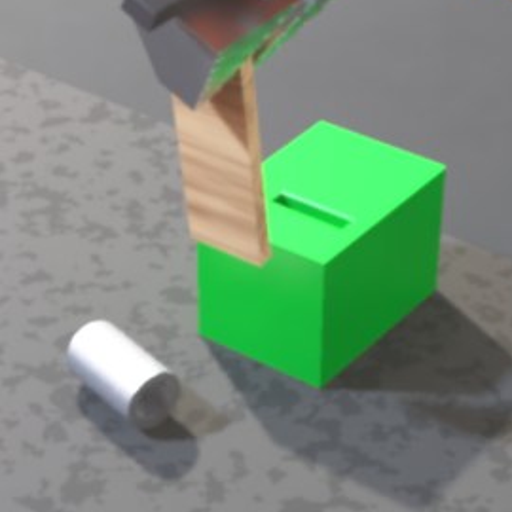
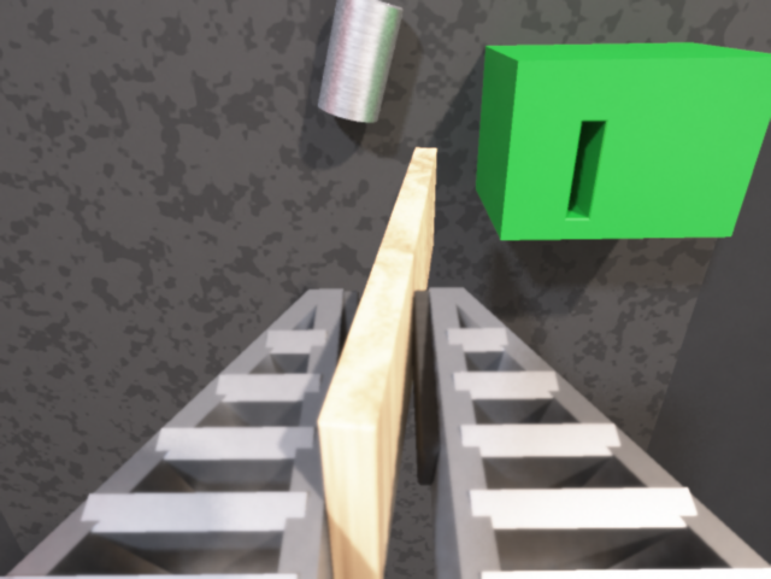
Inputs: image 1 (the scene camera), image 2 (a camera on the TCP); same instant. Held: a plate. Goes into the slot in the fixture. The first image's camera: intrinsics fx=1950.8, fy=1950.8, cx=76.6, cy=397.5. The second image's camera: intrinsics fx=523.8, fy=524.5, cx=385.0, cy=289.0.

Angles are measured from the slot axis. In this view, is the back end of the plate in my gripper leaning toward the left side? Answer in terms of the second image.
Yes
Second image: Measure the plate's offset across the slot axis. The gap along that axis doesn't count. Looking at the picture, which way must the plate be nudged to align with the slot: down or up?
Up
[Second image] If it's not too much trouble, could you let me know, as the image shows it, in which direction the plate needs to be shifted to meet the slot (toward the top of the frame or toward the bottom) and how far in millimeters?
Toward the top of the frame, 3.0 mm
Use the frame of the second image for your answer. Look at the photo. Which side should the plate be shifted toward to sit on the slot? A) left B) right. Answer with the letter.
B
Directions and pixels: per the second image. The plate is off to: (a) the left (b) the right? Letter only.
a
